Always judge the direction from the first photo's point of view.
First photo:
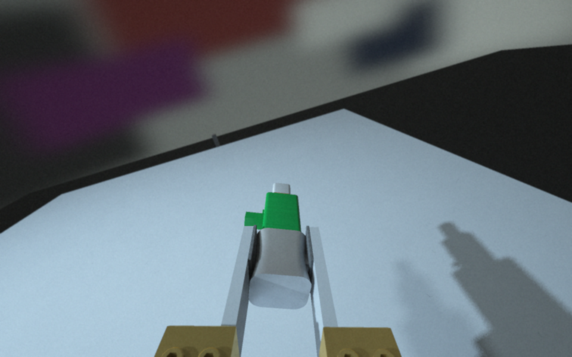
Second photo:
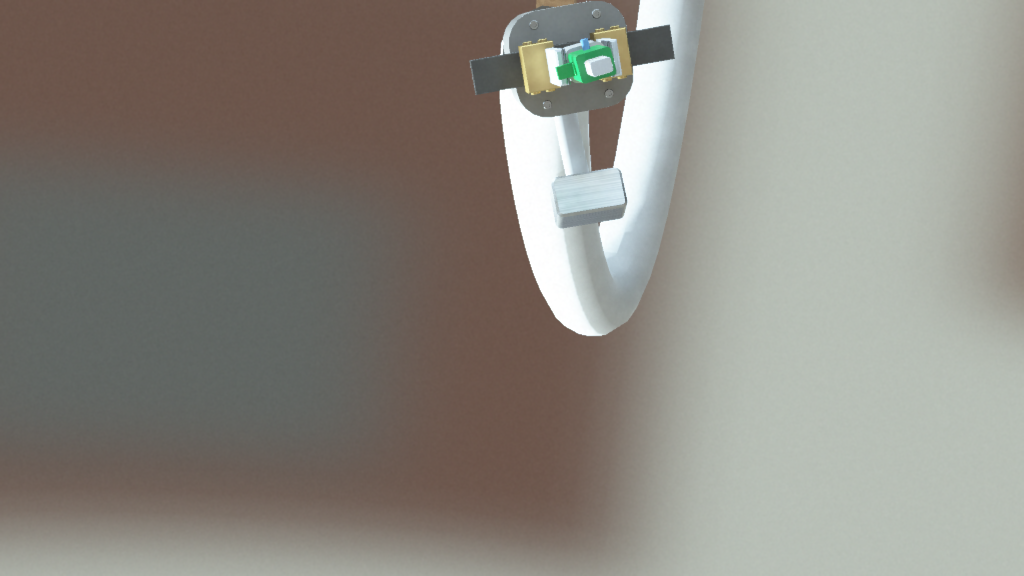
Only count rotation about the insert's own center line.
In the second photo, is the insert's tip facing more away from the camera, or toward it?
Toward
